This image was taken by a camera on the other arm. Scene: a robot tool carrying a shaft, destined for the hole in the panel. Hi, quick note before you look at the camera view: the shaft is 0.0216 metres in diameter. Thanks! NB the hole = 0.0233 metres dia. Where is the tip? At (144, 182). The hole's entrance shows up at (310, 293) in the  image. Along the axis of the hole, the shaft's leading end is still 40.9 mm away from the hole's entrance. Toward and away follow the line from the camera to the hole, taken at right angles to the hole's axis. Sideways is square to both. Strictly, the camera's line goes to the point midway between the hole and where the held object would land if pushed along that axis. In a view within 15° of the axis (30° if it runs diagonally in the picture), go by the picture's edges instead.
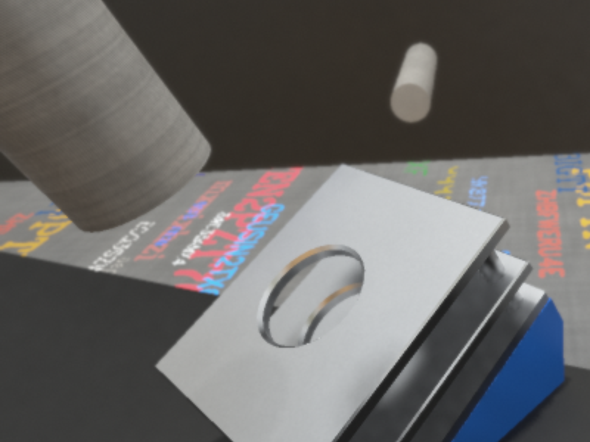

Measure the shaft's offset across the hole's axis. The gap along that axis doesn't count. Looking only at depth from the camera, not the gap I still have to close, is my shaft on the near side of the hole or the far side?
It's on the near side.

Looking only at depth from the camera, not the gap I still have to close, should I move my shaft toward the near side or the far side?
Toward the far side.

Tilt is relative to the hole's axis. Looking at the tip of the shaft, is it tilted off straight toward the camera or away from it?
Toward

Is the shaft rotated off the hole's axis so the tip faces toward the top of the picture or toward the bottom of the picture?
Down

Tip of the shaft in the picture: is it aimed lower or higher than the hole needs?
lower
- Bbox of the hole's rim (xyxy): [260, 247, 360, 344]
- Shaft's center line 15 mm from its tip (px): (70, 96)
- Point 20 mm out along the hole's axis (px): (247, 232)
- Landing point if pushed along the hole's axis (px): (301, 322)
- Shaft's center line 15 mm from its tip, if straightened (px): (60, 106)
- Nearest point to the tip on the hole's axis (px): (163, 150)
